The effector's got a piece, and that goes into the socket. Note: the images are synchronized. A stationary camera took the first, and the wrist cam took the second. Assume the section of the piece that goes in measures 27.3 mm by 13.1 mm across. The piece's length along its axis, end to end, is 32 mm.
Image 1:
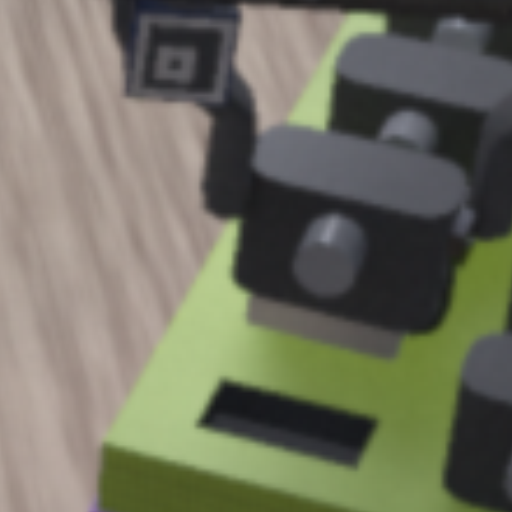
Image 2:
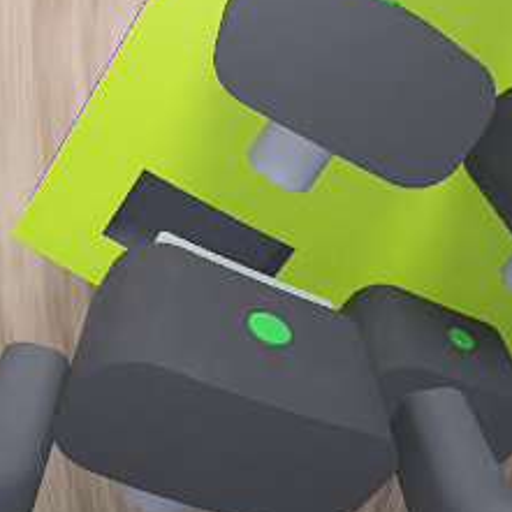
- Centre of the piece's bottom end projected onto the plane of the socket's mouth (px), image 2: (230, 233)
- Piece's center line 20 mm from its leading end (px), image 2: (227, 387)
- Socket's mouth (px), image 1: (287, 422)
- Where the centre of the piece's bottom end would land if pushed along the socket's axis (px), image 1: (315, 412)
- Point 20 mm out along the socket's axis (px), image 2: (187, 309)
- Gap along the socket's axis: 2.0 cm
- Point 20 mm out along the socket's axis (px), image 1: (299, 333)
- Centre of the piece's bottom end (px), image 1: (327, 323)
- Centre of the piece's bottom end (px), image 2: (226, 298)
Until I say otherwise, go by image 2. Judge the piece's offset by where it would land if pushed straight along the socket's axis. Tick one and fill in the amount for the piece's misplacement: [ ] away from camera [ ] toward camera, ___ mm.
Toward camera, 3 mm
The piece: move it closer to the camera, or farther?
Farther
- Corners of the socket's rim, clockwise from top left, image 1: (221, 377), (380, 418), (356, 470), (194, 426)
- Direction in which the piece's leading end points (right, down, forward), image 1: [-0.06, 0.78, 0.62]
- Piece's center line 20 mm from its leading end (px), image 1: (346, 229)
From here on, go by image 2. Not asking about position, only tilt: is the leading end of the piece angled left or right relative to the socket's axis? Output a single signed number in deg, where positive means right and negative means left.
-3
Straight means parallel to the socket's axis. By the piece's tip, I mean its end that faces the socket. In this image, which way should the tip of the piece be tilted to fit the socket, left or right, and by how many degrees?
Right, 3 degrees
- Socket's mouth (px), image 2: (197, 243)
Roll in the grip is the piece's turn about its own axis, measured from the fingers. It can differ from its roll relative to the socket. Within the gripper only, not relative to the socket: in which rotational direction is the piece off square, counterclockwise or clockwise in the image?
Clockwise
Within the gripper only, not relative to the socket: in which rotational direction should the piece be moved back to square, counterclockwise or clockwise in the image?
Counterclockwise
